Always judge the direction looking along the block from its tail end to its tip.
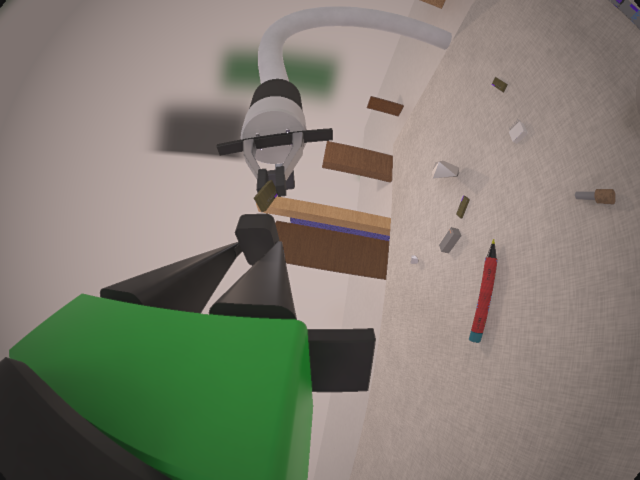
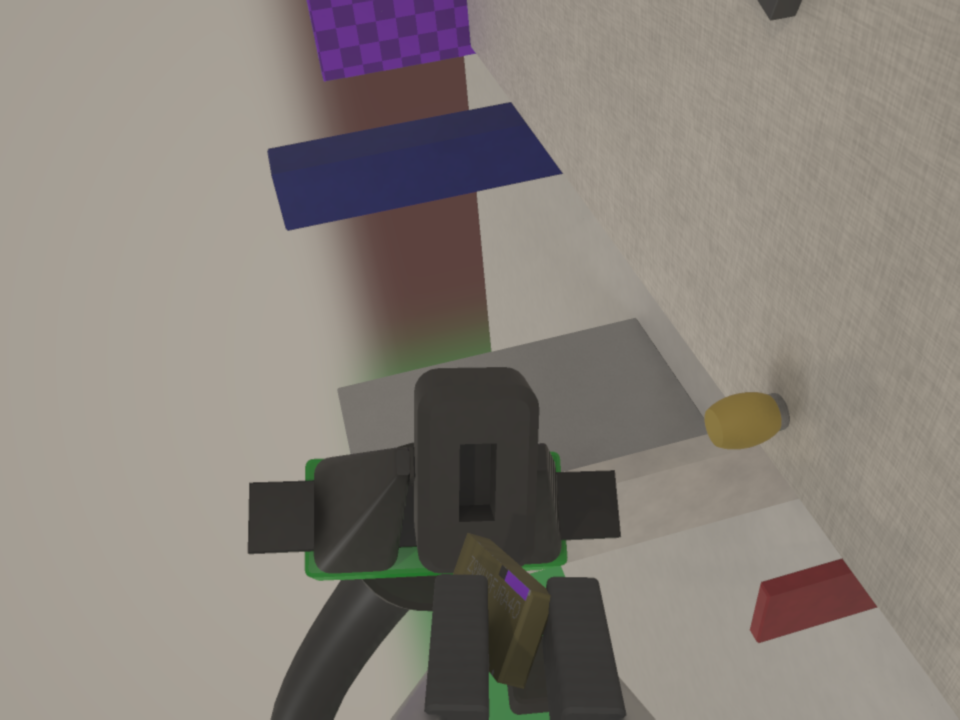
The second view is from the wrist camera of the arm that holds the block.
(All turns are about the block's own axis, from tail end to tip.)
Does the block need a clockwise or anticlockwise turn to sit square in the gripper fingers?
anticlockwise
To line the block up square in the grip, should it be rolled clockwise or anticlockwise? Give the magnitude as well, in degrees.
19.0° anticlockwise
